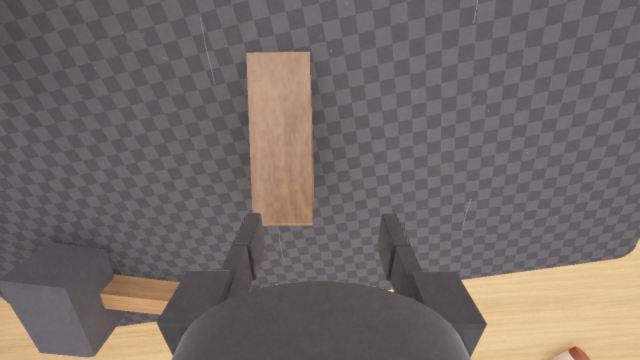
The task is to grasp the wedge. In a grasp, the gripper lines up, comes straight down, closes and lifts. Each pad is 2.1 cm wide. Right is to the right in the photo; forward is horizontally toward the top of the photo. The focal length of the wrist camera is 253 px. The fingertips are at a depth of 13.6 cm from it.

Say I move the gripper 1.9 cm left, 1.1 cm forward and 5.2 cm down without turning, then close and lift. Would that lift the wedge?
Yes

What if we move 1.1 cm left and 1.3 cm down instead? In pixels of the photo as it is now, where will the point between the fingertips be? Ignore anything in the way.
(302, 216)

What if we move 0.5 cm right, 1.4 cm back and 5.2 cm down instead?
(328, 201)

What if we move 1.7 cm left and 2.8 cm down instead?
(294, 202)

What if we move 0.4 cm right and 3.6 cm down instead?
(327, 195)

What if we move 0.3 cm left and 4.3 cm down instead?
(317, 190)

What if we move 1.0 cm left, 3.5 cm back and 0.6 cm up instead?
(304, 284)
